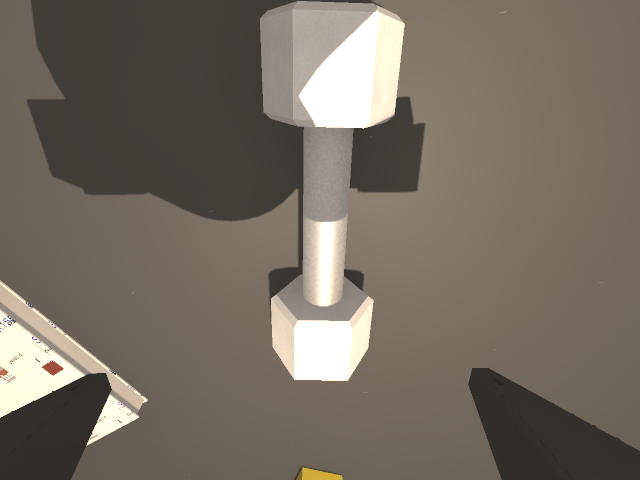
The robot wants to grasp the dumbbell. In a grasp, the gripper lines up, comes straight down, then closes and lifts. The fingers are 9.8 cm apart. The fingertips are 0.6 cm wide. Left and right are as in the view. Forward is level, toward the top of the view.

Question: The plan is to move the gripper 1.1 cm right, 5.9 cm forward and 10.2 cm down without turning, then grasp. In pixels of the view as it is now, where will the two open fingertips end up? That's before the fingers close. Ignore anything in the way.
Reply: (217, 112) and (428, 111)

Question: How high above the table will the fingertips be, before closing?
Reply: 3.1 cm

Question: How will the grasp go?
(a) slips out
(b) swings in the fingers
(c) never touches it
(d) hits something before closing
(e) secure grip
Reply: a
